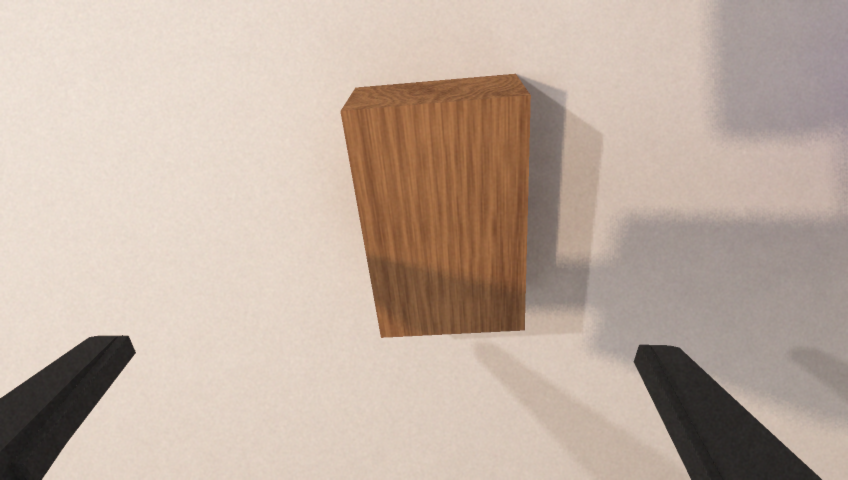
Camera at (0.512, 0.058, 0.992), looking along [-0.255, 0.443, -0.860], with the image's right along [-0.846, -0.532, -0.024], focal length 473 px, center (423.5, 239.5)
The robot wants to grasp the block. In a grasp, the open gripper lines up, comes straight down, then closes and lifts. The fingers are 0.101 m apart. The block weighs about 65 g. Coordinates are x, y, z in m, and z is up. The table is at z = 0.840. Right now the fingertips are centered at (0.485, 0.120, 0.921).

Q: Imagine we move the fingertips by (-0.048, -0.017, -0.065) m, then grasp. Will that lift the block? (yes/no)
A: no

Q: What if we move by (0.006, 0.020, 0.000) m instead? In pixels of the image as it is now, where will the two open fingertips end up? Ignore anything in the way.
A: (81, 387) and (547, 396)

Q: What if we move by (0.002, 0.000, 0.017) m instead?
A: (67, 407) and (662, 419)
